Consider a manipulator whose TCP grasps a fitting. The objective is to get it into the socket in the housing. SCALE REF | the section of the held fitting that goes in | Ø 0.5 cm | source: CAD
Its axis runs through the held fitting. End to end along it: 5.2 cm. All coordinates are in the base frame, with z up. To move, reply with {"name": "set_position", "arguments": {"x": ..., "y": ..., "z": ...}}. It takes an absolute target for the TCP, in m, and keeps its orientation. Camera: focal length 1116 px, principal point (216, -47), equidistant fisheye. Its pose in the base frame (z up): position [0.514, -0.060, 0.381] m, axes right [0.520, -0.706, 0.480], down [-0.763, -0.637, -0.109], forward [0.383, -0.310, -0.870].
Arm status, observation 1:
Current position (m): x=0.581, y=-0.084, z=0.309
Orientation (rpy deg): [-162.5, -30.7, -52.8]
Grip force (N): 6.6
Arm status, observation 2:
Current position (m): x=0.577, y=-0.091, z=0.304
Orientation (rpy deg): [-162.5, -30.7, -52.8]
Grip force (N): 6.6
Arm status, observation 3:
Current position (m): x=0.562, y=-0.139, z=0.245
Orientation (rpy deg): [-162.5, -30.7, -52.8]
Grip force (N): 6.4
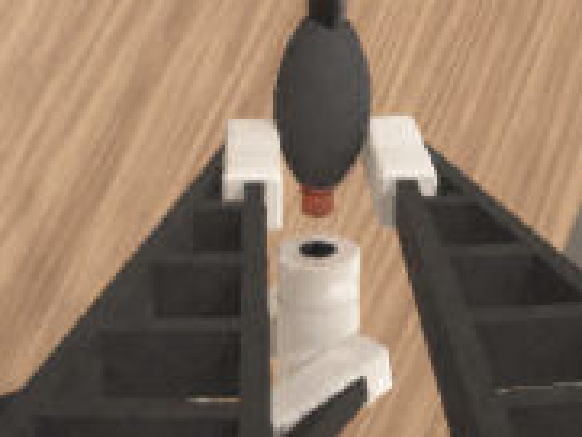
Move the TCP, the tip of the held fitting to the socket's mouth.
{"name": "set_position", "arguments": {"x": 0.557, "y": -0.143, "z": 0.245}}
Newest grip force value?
6.4 N
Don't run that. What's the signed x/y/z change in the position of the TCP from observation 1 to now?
x=-0.019, y=-0.055, z=-0.064
